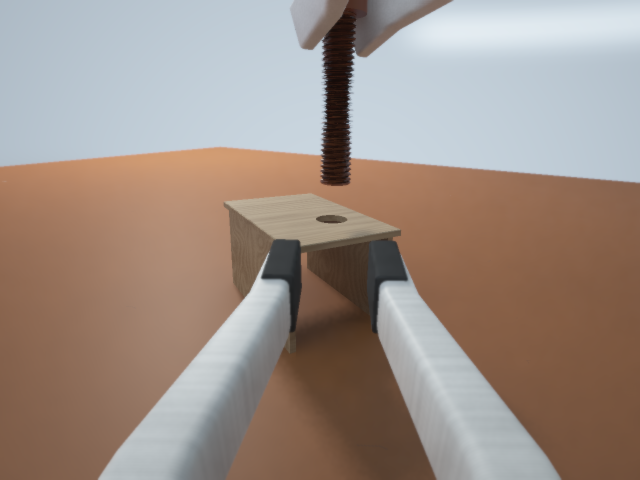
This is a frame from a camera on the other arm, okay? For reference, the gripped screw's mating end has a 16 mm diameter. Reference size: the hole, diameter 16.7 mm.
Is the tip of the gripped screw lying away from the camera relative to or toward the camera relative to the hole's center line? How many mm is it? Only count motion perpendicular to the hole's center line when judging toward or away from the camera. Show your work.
Tip at [335, 183], hole at [331, 219]
Gap along the axis ≈ 19.5 mm
Pushed straight in, it lands at [334, 220]
Its miss has a component of 0.9 px toward the camera
Scale that way ≈ 0.51 px/mm
Offset = 0.9 / 0.51 = 1.8 mm
So: Toward, 1.8 mm
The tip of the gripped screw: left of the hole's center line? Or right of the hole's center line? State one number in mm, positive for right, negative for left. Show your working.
Tip at [335, 183], hole at [331, 219]
Gap along the axis ≈ 19.5 mm
Pushed straight in, it lands at [334, 220]
Its miss has a component of 2.6 px right
Scale that way ≈ 1.9 px/mm
Offset = 2.6 / 1.9 = 1.4 mm
So: +1.4
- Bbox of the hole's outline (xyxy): [316, 215, 347, 223]
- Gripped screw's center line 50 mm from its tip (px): [337, 77]
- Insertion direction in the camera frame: [-0.03, 0.95, 0.30]
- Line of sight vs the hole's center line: 75°
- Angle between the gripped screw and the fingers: 62°
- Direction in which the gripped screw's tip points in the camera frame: [-0.02, 0.95, 0.32]
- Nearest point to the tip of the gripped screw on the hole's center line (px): [332, 182]
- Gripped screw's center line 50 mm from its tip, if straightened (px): [337, 77]
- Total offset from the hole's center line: 2.3 mm
